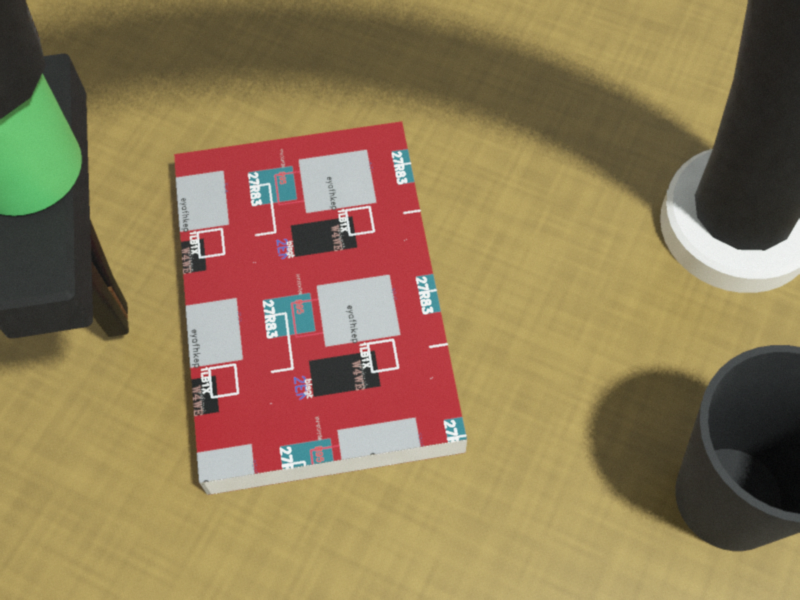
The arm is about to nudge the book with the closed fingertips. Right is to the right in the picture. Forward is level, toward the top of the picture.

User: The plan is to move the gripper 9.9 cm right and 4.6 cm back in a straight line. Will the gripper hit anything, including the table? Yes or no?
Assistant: Yes
